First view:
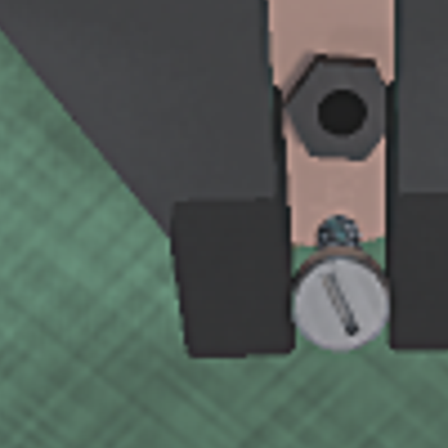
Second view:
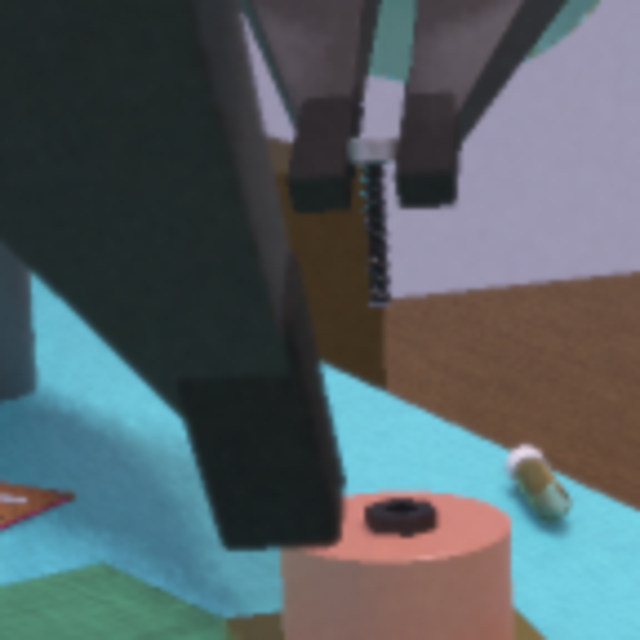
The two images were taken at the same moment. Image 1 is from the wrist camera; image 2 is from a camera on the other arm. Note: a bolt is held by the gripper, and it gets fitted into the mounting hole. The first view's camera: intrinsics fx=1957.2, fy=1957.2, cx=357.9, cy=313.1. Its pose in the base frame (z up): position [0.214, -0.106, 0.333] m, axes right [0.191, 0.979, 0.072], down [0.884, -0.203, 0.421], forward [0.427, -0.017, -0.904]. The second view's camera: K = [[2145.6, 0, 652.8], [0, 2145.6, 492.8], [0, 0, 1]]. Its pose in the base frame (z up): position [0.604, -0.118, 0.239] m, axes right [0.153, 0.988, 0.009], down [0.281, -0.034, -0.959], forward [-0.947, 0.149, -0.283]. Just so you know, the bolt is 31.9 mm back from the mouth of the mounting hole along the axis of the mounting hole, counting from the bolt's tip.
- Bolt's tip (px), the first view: (338, 236)
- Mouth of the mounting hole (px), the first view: (342, 113)
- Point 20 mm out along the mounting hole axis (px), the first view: (355, 183)
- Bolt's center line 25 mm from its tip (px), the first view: (340, 303)
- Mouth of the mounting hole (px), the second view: (401, 507)
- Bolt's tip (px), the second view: (380, 306)
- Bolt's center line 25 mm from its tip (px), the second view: (372, 140)
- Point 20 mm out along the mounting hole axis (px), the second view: (398, 383)
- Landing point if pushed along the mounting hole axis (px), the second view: (386, 508)
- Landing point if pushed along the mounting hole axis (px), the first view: (319, 116)

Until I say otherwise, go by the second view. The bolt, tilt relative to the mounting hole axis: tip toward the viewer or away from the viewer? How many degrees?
Toward, 11.3 degrees

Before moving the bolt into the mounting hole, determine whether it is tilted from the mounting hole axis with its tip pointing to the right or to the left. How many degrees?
Right, 1.3 degrees
